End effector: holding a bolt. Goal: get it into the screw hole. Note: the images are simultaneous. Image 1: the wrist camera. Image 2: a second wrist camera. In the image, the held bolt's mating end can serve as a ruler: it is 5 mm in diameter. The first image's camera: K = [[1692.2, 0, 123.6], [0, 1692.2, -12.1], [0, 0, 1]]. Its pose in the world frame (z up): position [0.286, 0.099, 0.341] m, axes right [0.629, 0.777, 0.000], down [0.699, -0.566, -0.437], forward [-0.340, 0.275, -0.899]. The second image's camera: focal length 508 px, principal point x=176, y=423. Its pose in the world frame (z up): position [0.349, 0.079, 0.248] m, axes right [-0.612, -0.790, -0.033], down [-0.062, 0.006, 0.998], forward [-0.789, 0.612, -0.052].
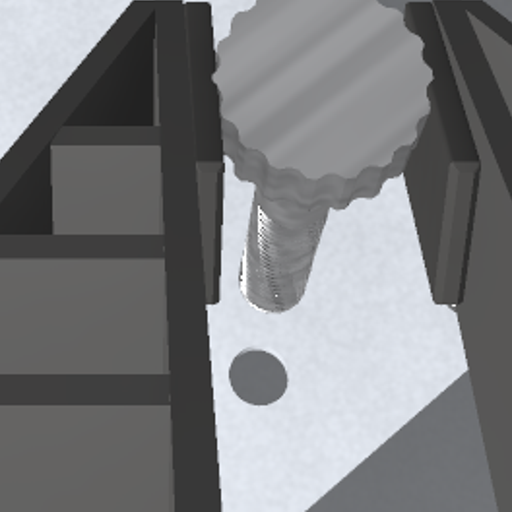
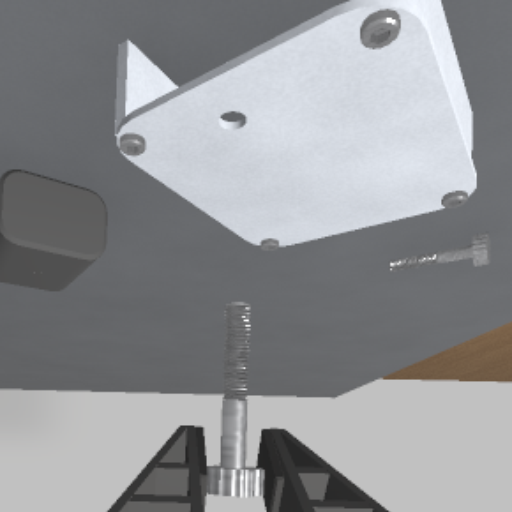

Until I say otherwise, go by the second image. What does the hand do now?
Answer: Move the bolt 2.1 mm left and 1.7 mm farther from the camera. Then push it straight in.
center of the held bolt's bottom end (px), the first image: x=271, y=282
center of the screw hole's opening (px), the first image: x=259, y=375
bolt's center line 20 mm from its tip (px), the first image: x=296, y=183
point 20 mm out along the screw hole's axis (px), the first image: x=276, y=320
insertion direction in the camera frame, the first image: [0.00, 0.44, 0.90]
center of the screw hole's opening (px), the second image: x=232, y=120
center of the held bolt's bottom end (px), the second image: x=237, y=305
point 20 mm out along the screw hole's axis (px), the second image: x=229, y=218
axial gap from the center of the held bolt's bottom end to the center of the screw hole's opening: 38.0 mm
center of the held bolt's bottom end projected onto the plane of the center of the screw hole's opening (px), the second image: x=243, y=114
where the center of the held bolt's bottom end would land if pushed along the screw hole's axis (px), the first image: x=239, y=396
